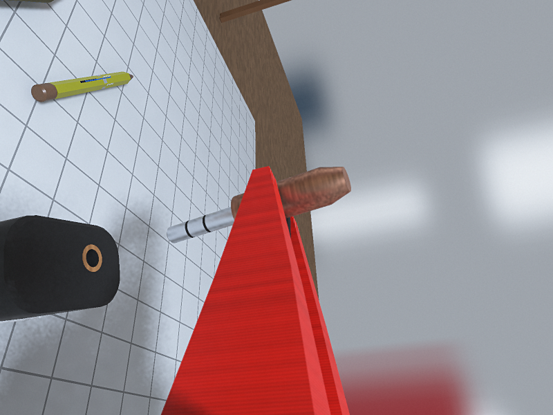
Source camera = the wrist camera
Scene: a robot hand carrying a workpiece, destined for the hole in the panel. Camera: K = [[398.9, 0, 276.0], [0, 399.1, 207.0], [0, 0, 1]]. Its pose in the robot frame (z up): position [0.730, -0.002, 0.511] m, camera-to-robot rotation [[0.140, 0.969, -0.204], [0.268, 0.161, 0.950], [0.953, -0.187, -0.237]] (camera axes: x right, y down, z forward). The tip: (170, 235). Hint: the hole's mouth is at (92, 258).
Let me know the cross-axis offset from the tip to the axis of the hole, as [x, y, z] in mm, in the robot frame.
[3.1, -1.2, 0.0]
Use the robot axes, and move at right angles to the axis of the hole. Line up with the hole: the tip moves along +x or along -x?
+x
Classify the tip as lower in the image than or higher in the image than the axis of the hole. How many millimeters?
higher, 2.9 mm
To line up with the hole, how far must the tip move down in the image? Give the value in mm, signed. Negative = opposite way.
2.9
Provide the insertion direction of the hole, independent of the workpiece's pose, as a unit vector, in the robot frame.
[0.00, 0.00, -1.00]
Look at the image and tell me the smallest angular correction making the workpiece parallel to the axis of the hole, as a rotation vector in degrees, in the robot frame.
[-8, 4, 0]
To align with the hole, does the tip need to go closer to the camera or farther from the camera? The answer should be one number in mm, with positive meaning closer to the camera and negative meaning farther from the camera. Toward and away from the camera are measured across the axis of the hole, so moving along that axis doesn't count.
1.8
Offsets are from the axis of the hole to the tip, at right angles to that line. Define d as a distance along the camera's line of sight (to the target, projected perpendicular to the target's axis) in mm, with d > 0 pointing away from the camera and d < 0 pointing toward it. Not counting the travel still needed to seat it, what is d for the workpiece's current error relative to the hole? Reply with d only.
1.8
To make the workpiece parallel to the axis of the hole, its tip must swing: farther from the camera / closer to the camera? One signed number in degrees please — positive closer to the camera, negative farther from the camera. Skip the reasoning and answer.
7
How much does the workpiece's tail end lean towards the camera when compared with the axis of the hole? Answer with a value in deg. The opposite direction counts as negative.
7
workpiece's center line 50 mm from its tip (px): (293, 196)
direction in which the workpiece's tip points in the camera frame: [-0.89, 0.28, 0.35]
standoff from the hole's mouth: 33.3 mm
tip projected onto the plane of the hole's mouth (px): (94, 250)
